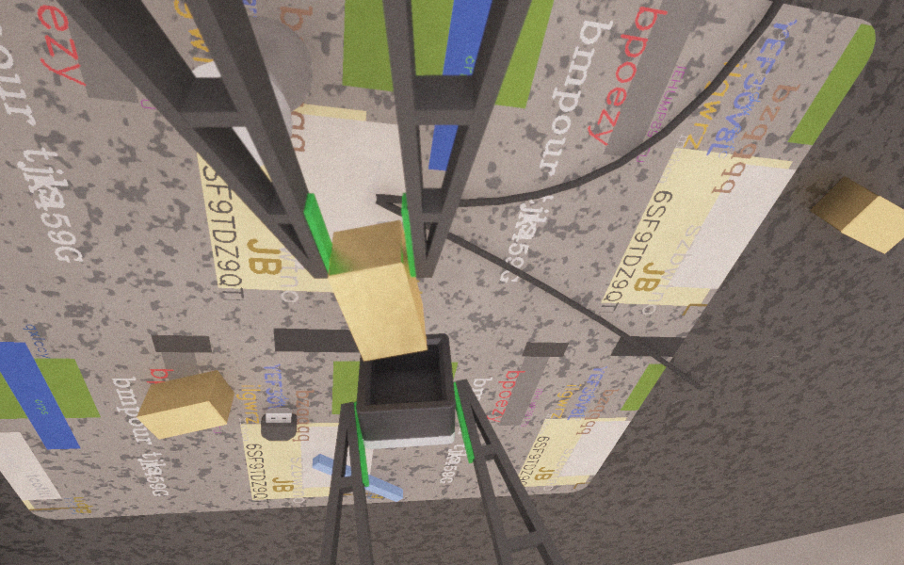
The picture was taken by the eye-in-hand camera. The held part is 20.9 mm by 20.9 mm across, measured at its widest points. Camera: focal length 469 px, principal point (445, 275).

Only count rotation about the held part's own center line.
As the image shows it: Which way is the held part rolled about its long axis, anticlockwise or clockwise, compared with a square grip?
Anticlockwise
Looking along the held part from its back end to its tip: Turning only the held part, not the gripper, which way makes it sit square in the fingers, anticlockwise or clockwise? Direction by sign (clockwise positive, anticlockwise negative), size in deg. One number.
+6
